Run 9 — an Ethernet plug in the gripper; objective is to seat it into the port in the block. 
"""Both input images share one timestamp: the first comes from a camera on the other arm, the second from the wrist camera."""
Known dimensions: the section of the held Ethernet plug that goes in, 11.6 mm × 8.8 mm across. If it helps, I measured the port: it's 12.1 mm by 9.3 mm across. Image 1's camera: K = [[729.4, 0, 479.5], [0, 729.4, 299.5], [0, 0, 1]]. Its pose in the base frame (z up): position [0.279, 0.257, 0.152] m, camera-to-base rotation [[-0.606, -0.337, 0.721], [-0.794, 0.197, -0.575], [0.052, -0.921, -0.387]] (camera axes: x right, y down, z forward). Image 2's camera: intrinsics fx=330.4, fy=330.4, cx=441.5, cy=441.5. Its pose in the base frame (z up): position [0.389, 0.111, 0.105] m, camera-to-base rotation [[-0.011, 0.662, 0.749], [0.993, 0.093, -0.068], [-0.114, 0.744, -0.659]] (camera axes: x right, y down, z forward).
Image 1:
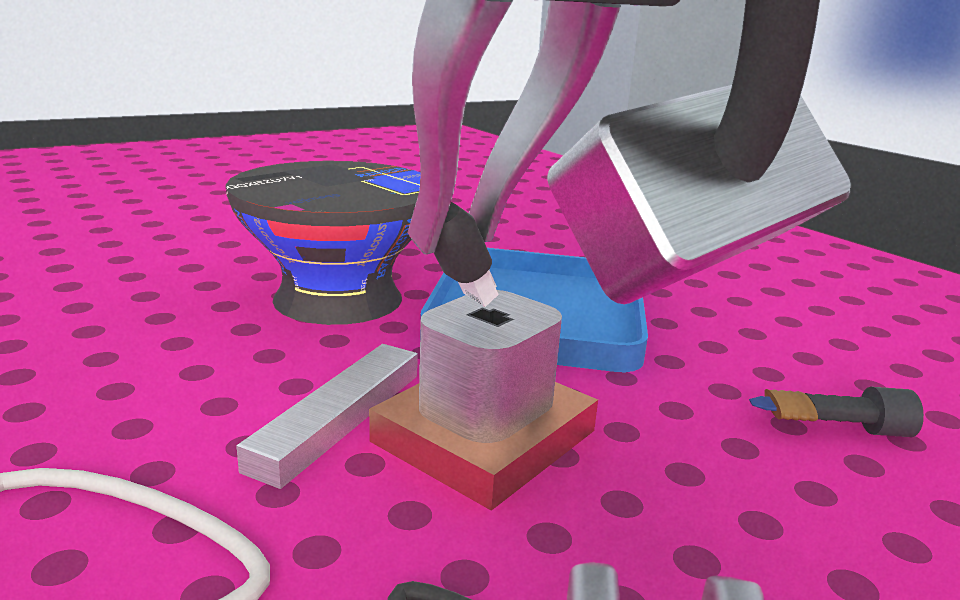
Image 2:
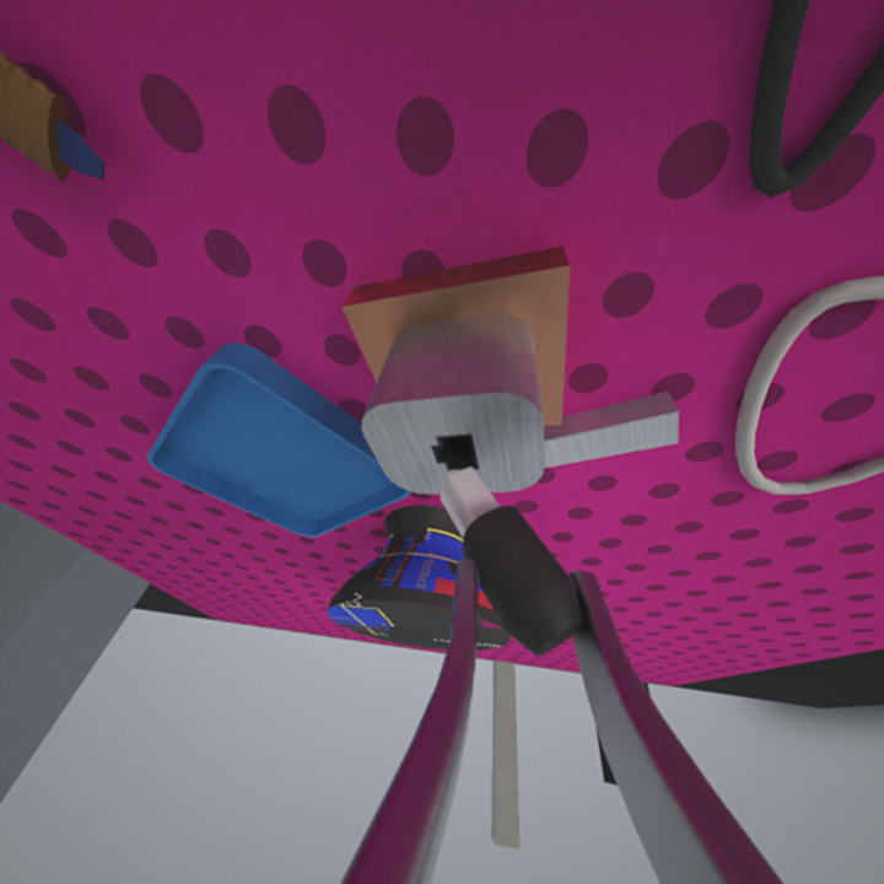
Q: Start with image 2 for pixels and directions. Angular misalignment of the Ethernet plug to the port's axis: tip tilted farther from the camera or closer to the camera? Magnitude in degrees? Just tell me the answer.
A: 7 degrees farther
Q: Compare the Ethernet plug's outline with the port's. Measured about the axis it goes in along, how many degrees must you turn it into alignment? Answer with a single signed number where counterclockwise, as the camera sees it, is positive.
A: +12 degrees
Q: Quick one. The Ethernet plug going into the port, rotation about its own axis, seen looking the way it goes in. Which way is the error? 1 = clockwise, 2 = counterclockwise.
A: 1
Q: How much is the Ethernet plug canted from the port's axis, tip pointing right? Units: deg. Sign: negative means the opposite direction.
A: -31
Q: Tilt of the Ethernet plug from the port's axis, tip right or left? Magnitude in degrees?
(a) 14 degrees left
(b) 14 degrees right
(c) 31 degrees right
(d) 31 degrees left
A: d
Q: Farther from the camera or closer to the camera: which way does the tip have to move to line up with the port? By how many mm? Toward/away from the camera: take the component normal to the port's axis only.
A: 4 mm closer
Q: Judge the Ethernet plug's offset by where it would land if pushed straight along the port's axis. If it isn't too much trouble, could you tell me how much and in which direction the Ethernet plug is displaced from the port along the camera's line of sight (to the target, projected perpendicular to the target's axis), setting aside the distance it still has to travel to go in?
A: 4 mm away from the camera
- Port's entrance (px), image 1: [489, 317]
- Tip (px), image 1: [481, 294]
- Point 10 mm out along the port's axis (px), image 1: [491, 290]
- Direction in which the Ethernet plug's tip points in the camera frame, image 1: [0.31, 0.64, 0.70]
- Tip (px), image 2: [459, 485]
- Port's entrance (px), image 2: [458, 453]
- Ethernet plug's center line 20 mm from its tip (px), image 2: [500, 549]
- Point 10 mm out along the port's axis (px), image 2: [455, 484]
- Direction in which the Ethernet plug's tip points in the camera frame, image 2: [-0.42, -0.61, 0.67]
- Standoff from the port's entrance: 7 mm
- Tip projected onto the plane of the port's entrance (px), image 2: [461, 464]
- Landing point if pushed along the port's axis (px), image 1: [480, 313]
